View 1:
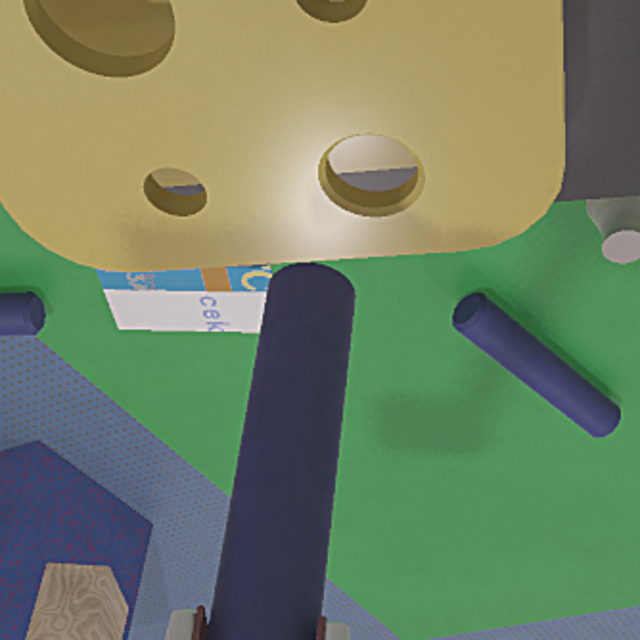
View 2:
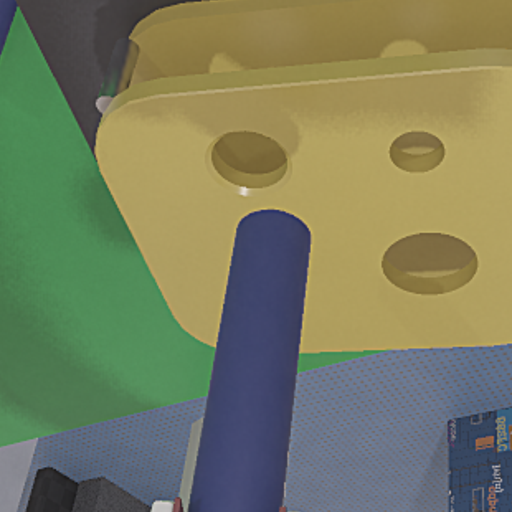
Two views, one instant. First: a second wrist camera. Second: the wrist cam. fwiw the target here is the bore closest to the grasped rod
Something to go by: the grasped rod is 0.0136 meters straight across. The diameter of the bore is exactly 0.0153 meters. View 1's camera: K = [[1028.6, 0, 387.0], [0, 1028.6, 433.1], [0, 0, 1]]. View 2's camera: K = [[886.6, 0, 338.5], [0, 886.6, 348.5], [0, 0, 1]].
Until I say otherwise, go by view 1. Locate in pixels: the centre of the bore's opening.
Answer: x=371, y=177

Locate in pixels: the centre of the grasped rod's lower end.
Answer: x=312, y=286

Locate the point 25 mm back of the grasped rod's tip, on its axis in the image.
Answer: x=294, y=417

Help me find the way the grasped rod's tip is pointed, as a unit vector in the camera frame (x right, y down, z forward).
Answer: [0.06, -0.82, 0.57]

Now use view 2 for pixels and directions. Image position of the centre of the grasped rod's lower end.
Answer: x=274, y=229

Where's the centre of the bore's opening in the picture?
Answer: x=248, y=164

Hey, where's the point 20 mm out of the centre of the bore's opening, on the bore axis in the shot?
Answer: x=235, y=240

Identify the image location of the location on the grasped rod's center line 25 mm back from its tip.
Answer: x=259, y=342

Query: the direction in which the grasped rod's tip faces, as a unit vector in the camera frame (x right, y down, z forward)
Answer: [0.06, -0.82, 0.57]

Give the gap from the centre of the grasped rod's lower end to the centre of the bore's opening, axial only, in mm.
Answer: 20.5

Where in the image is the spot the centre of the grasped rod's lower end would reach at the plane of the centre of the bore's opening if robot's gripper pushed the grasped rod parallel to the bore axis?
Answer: x=285, y=150

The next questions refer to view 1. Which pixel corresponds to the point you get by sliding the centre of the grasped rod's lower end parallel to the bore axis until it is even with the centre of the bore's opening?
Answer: x=325, y=194

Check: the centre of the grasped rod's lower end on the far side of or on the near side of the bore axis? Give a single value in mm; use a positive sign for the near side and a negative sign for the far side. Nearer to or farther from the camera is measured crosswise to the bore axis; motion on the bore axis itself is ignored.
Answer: -5.1

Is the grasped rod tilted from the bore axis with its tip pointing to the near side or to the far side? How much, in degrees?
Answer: 0.0 degrees

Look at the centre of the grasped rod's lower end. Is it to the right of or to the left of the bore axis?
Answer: left
